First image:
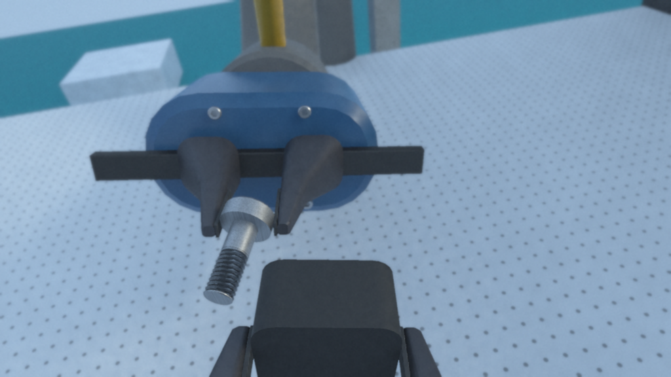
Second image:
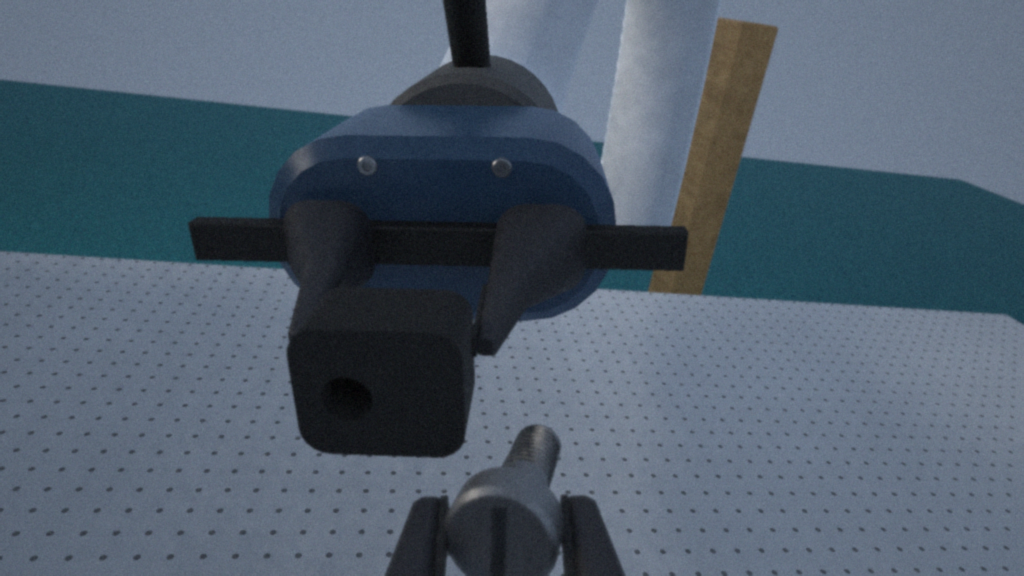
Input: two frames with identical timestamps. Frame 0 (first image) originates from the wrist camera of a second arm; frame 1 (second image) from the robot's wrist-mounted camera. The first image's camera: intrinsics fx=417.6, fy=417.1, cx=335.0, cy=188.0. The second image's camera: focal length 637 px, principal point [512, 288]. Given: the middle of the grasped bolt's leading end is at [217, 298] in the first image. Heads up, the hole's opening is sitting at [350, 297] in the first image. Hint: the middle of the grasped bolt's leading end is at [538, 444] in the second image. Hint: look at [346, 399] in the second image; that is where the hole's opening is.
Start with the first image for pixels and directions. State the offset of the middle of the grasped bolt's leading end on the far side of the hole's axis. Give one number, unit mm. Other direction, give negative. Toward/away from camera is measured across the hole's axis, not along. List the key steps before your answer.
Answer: The first image: leading end at [217, 298], hole at [350, 297]
The second image: leading end at [538, 444], hole at [346, 399]
Let g be the gap along the axis, d the offset away from the first image's camera, and s the offset to the right in the first image
s ≈ -32.1 mm
In the first image it looks 0.8 mm out along the axis: 0.81 g - 0.58 d - 0.11 s = 0.8
In the second image it looks -5.9 mm out along the axis: 0.62 g + 0.65 d + 0.45 s = -5.9
Solving: g = 3.6 mm, d = 9.7 mm
Answer: 9.7
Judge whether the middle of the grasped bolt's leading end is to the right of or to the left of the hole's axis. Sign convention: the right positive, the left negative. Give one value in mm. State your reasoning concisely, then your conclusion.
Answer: Leading end at [217, 298], hole at [350, 297]
Gap along the axis ≈ 3.4 mm
Pushed straight in, it lands at [214, 310]
Its miss has a component of 133.3 px to the left
Scale that way ≈ 4.15 px/mm
Offset = 133.3 / 4.15 = 32.1 mm
Answer: -32.1
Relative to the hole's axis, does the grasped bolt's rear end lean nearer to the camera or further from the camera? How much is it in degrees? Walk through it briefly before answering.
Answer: Leading end at [217, 298]
20 mm back along its center line: [242, 233]
If it were straight, that would be at [232, 241]
The difference has a component of 10.6 px nearer to the camera
At about 2.43 px/mm, that's 10.6 / 2.43 = 4.4 mm
Its rear end leans asin(4.4 / 20) = 13° that way, so its leading end points further from the camera
Answer: 13° nearer
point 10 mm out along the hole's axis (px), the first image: [349, 265]
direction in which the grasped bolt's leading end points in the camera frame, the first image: [-0.18, 0.76, -0.63]
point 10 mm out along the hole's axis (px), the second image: [328, 436]
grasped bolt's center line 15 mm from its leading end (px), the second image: [519, 491]
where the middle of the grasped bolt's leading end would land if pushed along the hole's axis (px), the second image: [538, 432]
